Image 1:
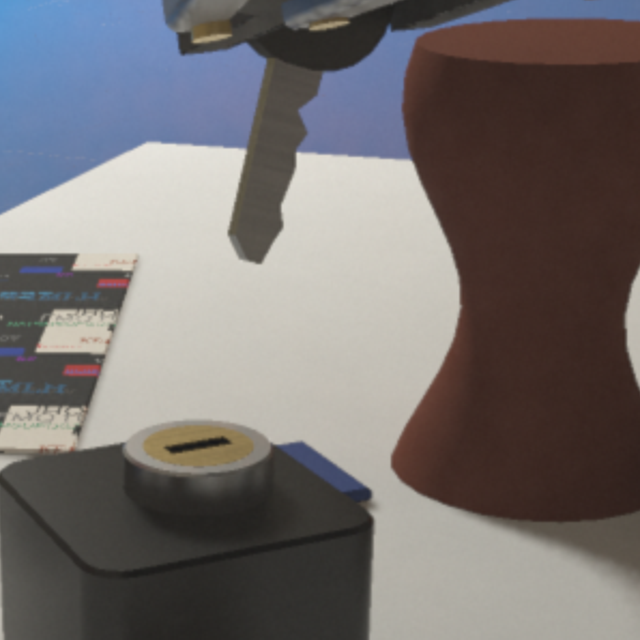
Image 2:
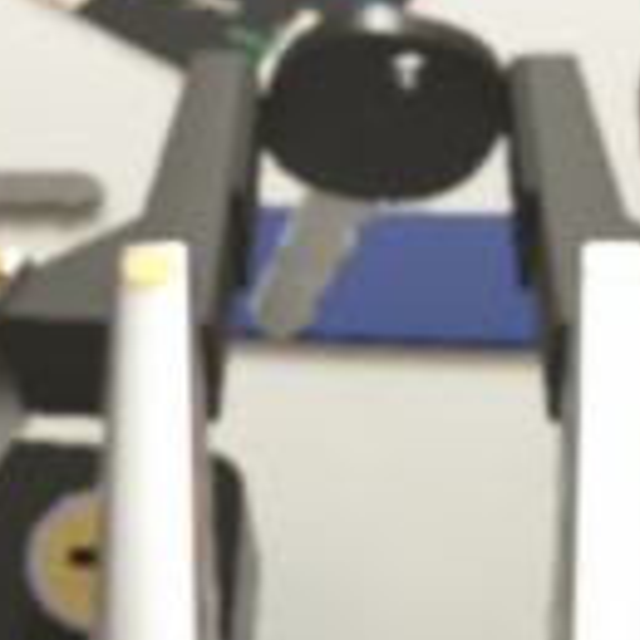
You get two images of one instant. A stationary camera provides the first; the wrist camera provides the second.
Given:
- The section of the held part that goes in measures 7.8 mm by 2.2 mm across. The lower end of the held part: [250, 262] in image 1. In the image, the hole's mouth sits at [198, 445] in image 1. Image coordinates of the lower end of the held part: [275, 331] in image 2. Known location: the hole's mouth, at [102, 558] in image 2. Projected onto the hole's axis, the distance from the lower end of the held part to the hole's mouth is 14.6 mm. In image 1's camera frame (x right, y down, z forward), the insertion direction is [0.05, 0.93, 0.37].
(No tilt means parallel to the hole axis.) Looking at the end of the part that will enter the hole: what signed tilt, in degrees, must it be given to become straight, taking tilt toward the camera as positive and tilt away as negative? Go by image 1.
-17.8°
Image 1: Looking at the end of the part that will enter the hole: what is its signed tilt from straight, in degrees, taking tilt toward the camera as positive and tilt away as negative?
17.8°
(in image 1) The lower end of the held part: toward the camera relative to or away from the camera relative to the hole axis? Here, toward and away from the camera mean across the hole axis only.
away
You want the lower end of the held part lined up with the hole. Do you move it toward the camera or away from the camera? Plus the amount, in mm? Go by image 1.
toward, 32 mm
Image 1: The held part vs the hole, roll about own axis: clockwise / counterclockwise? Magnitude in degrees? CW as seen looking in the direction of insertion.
counterclockwise, 1.7°
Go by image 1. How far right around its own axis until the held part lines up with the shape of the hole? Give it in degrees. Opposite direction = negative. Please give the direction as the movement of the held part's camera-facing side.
-1.7
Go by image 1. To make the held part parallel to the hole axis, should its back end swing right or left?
left
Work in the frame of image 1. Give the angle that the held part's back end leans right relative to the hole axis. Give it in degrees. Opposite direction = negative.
12.2
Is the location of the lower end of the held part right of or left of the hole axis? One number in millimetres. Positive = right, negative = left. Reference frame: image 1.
7
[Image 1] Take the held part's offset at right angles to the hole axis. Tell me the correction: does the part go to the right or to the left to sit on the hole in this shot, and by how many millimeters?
To the left, 7 millimeters
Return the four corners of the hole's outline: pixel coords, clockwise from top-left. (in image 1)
[162, 447], [223, 436], [233, 443], [171, 454]
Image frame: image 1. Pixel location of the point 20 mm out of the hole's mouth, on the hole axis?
[198, 291]
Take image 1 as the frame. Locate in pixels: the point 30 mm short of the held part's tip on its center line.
[300, 44]
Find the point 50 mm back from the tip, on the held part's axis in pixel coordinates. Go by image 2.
[420, 37]
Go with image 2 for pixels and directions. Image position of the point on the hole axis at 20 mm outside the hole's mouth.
[74, 499]
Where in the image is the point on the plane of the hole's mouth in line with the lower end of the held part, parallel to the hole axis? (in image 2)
[281, 383]
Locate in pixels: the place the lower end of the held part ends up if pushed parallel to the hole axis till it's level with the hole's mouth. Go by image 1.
[249, 362]
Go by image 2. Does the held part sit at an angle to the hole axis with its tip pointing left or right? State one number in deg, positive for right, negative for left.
-21.2
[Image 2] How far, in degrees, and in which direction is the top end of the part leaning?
21.2° to the right
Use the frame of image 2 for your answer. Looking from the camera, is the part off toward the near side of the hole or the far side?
Far side
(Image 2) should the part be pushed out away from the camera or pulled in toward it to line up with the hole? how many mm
pulled in toward the camera, 17 mm
